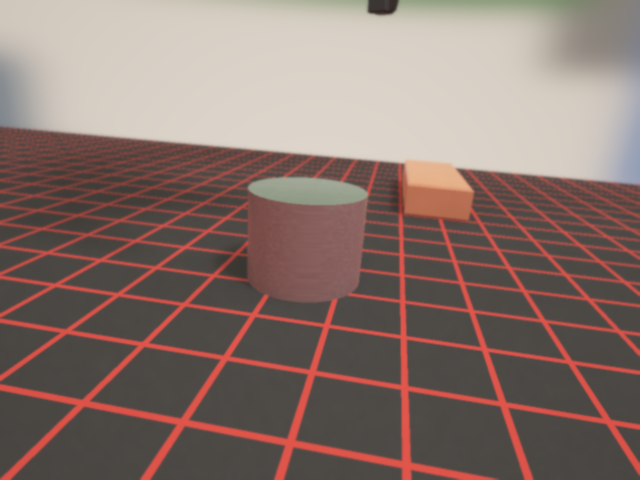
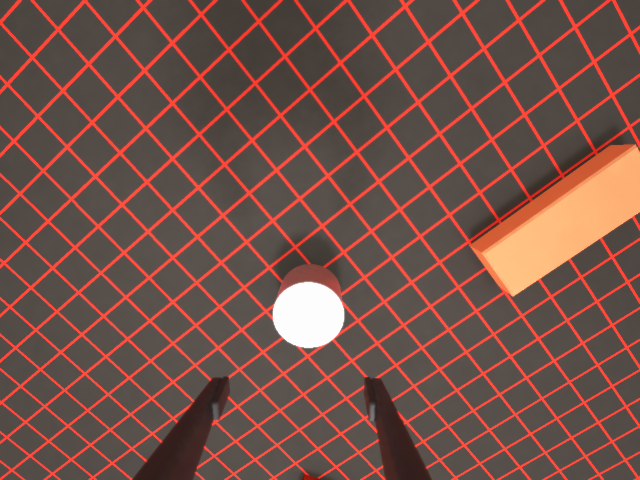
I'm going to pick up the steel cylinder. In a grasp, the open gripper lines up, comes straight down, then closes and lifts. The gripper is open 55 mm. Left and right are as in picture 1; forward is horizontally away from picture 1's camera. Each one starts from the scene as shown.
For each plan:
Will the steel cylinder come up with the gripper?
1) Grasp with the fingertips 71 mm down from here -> Yes.
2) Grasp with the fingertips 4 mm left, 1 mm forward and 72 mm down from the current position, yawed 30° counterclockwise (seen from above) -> Yes.
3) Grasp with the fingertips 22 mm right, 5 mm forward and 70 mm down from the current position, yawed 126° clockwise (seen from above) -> No.
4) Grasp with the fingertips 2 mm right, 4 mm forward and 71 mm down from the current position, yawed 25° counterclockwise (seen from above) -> Yes.
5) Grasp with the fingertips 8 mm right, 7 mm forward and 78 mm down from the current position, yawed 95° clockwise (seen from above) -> Yes.
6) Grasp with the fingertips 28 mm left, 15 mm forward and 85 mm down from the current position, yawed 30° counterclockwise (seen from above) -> No.
